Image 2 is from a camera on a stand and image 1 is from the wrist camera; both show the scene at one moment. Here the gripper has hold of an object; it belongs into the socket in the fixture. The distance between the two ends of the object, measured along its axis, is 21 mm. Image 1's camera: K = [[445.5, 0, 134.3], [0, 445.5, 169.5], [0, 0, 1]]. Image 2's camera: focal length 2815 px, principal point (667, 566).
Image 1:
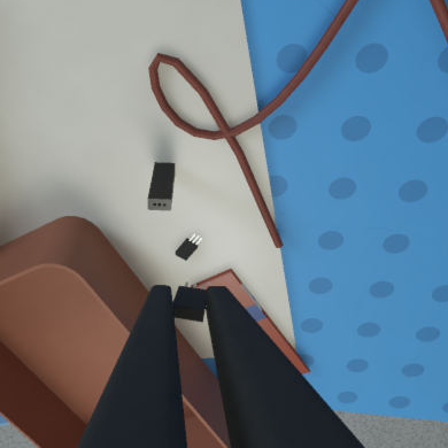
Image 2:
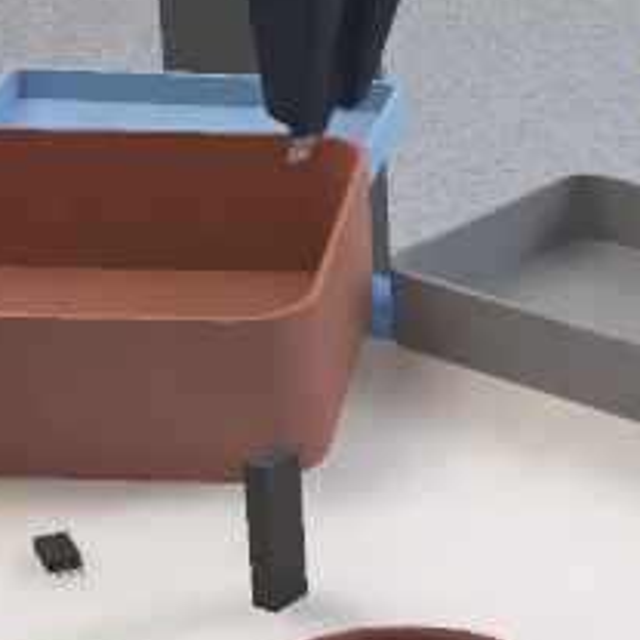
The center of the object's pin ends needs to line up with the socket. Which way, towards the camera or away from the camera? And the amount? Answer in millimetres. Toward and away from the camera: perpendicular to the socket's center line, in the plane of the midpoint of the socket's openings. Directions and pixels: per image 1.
Away, 29.9 mm
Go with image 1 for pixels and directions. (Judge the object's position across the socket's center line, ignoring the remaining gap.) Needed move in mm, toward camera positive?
-29.9 mm
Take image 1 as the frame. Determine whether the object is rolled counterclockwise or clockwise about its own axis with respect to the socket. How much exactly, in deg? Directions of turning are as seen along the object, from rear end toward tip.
Unclear from this view: somewhere between 26 deg clockwise and 3 deg counterclockwise. A closer look or another angle would help.
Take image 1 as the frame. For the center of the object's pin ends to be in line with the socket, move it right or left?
Left
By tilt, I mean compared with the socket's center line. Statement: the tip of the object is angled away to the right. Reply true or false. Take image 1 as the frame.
true
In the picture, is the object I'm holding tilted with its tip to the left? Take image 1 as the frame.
No
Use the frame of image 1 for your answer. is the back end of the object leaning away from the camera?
no
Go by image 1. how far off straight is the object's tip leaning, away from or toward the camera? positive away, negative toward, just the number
+22°
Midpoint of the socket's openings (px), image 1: (159, 204)
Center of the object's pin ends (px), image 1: (195, 284)
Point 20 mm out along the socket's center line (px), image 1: (155, 228)
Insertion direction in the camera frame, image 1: [0.13, -0.49, 0.86]
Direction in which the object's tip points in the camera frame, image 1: [0.23, -0.13, 0.96]
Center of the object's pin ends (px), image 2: (296, 159)
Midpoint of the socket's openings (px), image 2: (271, 455)
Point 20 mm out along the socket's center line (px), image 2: (266, 378)
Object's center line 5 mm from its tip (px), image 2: (303, 140)
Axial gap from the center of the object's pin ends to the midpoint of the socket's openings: 85.4 mm
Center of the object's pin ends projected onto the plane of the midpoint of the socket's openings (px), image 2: (317, 517)
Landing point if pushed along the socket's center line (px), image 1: (197, 156)
